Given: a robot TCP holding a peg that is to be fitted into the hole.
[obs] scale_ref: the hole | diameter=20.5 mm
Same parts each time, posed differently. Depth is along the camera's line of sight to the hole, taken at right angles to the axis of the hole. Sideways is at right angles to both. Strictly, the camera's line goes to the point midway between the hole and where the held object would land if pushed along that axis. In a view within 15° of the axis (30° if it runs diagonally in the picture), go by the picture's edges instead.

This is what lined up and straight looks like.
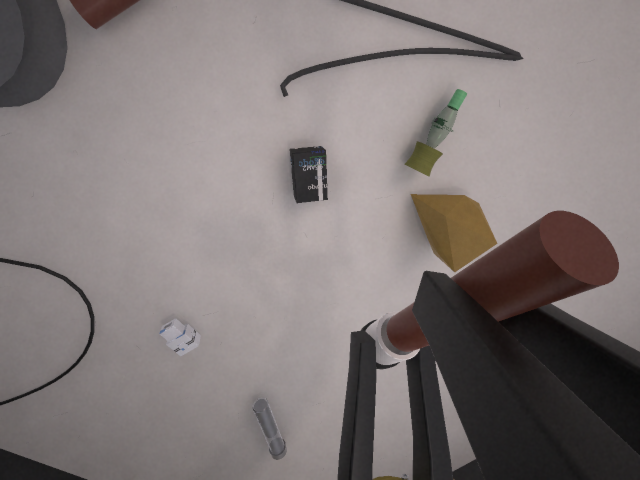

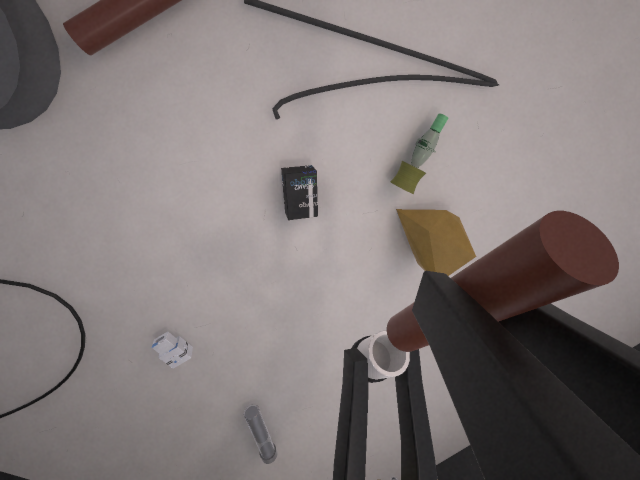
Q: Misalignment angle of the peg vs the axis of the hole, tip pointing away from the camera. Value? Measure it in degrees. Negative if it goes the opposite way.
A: 2

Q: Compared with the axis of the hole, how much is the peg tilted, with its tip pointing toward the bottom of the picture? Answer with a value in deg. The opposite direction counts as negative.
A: 1
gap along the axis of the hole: 25 mm

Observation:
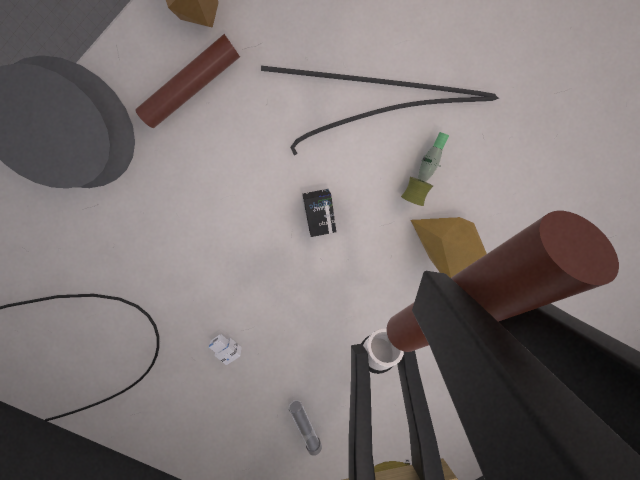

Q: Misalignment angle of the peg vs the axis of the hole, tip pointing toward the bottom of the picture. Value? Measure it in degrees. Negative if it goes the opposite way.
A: -1

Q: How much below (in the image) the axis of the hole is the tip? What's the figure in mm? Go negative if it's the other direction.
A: 3

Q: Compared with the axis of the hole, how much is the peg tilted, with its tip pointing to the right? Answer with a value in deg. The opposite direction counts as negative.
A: -7
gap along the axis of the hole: 60 mm

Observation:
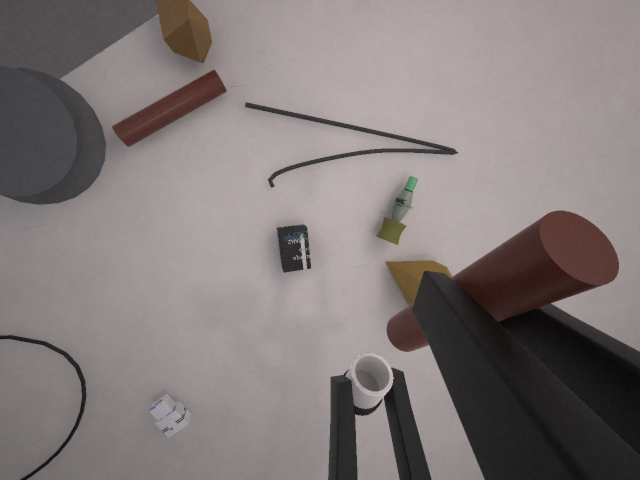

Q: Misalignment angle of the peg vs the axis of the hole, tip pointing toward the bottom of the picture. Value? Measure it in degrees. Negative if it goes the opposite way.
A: -17

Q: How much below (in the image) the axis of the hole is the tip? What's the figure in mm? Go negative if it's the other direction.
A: -6

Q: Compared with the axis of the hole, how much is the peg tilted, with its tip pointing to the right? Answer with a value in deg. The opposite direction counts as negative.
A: -2
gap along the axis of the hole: 39 mm

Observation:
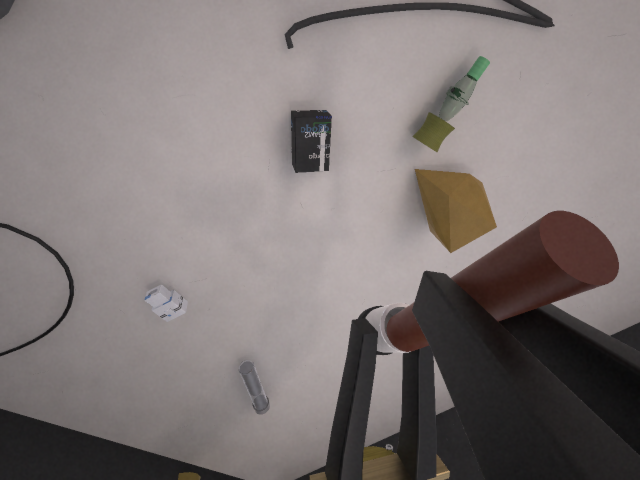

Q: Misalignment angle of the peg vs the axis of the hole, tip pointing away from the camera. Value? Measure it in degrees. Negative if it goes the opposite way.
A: 3

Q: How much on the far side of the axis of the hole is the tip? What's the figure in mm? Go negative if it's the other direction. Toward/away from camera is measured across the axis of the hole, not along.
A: 0

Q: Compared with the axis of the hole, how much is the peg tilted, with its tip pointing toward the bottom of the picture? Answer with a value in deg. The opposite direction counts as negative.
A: 9
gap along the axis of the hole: 2 mm
